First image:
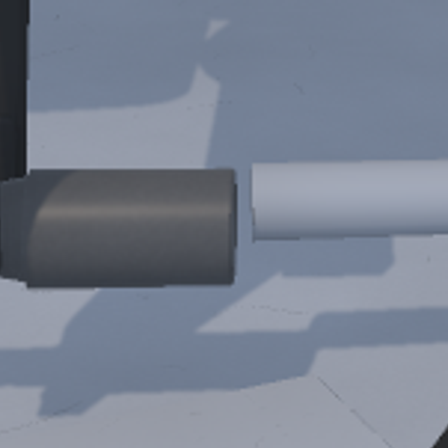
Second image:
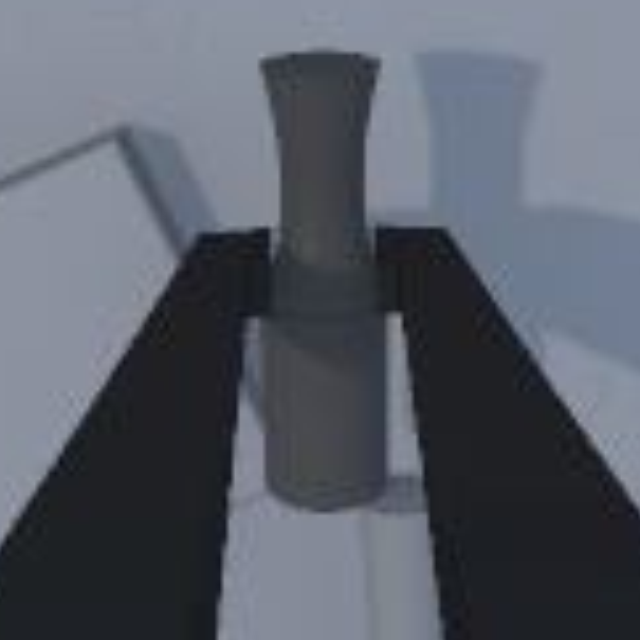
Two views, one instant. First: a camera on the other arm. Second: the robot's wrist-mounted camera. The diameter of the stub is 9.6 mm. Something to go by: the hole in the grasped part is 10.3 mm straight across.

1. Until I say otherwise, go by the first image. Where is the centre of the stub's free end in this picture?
(252, 202)
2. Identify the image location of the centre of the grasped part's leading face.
(234, 226)
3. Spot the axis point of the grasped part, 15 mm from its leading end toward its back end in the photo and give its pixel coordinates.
(97, 228)
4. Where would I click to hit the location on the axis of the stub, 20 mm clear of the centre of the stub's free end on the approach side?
(74, 206)
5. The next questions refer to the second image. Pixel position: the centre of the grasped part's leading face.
(327, 482)
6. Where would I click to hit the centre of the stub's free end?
(401, 494)
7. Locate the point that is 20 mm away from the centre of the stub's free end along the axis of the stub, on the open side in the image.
(390, 328)
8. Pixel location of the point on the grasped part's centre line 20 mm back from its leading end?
(324, 315)
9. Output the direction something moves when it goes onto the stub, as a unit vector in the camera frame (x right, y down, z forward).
[0.07, 0.95, 0.29]
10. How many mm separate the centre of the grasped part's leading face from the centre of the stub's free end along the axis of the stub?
2.1 mm
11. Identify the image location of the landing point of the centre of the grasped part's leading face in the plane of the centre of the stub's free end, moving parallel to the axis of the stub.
(328, 499)
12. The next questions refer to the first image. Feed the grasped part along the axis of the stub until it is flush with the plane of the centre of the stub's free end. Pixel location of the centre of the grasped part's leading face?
(253, 226)
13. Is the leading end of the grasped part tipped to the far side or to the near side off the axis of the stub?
near side
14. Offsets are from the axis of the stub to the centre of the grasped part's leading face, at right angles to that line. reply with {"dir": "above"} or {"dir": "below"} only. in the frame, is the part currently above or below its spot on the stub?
{"dir": "below"}
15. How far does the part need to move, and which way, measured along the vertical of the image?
2.9 mm toward the top
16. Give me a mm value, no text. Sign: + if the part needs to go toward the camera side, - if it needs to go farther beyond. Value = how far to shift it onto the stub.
-7.6
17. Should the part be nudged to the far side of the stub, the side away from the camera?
Yes
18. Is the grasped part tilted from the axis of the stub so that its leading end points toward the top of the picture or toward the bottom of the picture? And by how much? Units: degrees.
down, 1°
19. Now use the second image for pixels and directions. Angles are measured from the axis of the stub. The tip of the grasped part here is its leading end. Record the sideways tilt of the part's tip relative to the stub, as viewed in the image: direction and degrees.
Left, 3°
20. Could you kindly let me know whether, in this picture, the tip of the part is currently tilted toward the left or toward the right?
The tip is tilted toward the left.
